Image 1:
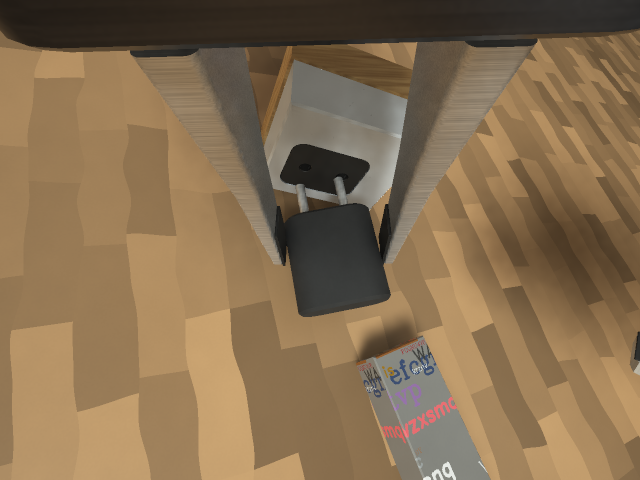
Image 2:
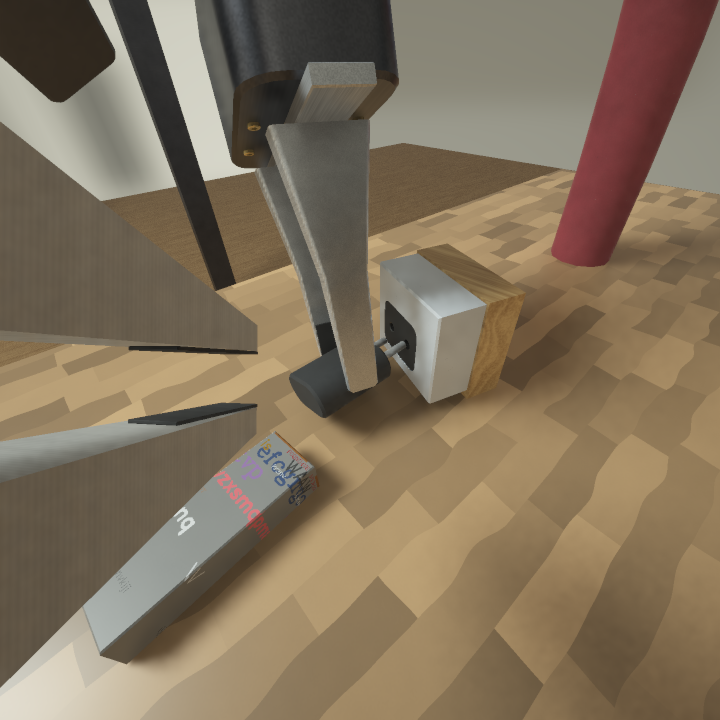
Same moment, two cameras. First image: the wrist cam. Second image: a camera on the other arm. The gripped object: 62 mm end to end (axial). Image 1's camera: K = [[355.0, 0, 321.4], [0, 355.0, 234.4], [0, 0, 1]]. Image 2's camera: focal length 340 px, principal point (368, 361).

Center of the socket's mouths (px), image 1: (323, 172)
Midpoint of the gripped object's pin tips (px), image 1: (318, 181)
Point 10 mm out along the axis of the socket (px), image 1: (323, 189)
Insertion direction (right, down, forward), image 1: [0.01, -0.87, 0.48]
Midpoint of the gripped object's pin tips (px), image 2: (394, 341)
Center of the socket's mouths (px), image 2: (399, 335)
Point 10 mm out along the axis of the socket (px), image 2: (383, 340)
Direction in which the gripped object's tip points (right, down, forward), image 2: [0.78, -0.48, 0.40]
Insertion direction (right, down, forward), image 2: [0.91, -0.28, 0.29]
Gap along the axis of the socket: 0.0024 m
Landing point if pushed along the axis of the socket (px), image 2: (398, 340)
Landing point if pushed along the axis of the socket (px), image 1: (318, 177)
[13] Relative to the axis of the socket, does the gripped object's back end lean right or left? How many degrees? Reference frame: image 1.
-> Right, 12°
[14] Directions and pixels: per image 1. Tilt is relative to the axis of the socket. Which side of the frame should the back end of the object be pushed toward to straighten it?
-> Left
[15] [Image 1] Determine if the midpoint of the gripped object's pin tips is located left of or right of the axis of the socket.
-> Left
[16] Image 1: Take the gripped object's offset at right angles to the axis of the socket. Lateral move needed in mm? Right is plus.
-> 2.5 mm
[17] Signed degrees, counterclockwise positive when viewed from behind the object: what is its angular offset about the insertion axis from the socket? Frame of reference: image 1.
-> +23
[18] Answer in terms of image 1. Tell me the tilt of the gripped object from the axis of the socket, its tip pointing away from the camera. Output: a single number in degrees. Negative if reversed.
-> -9
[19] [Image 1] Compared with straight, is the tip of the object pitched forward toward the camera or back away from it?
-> The tip is pitched forward toward the camera.
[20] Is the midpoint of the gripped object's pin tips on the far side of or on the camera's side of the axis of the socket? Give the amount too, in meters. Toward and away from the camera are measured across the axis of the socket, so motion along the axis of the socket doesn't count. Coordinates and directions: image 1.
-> Far side, 0.0039 m
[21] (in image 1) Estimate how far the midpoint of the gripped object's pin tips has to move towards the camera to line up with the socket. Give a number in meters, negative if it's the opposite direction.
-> +0.0039
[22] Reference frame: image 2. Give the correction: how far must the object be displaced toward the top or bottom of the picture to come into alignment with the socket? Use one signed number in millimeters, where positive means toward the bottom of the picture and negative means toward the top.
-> -2.8 mm
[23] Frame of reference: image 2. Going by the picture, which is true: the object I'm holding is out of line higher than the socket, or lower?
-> lower
